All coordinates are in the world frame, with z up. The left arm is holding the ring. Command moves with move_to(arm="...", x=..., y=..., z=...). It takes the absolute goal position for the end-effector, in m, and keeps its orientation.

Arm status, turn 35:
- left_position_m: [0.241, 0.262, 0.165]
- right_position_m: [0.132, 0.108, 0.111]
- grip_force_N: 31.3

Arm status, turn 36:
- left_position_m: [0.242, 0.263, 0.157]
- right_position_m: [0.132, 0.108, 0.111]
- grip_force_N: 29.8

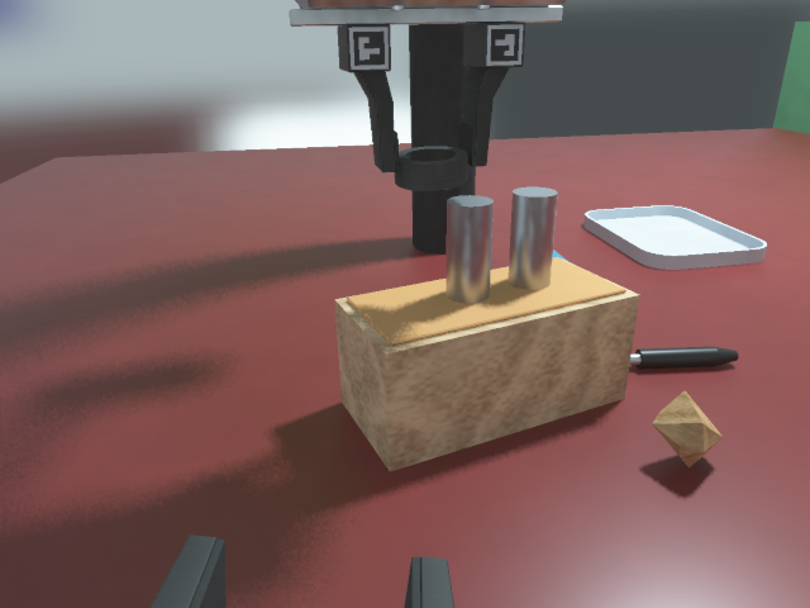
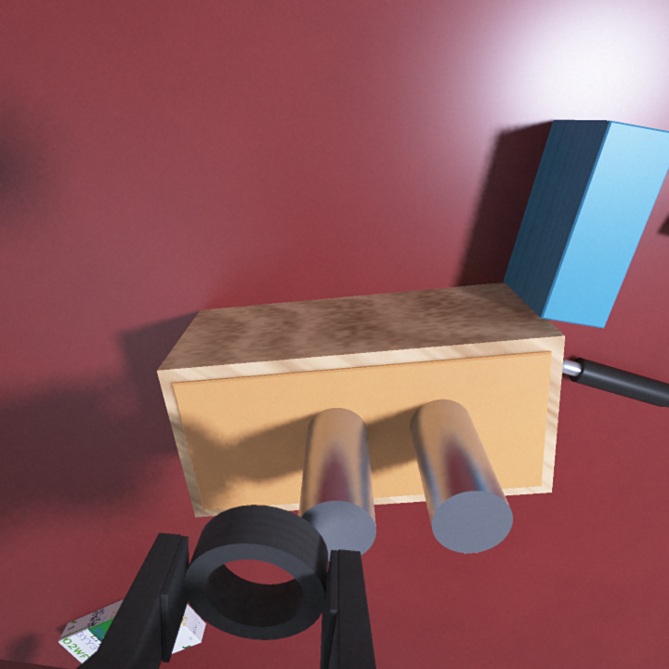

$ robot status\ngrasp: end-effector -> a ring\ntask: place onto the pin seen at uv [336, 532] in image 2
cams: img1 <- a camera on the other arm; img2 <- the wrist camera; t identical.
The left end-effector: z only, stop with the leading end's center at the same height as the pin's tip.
move_to(arm="left", x=0.242, y=0.263, z=0.147)
